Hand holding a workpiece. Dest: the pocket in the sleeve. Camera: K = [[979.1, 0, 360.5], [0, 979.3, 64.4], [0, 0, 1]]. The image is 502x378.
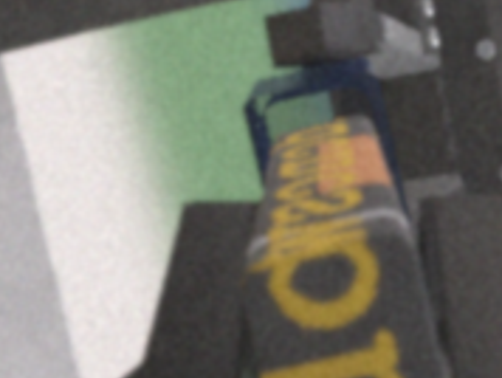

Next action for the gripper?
It's lined up and straight, so slide it straight in.

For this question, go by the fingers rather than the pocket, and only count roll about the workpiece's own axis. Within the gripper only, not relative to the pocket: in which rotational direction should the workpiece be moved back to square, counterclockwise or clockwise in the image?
Clockwise

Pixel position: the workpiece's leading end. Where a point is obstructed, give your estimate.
[334, 187]

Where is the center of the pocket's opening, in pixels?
[327, 165]

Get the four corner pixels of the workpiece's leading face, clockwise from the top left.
[272, 137], [367, 115], [395, 236], [302, 258]

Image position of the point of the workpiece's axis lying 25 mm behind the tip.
[338, 226]

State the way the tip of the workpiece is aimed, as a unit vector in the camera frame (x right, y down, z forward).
[-0.05, -0.10, 0.99]

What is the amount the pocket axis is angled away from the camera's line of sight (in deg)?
12

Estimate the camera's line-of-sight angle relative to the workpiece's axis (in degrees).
13

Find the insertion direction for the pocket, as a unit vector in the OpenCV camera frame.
[-0.04, -0.10, 0.99]

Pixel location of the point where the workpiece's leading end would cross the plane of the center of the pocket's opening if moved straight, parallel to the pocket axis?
[333, 169]
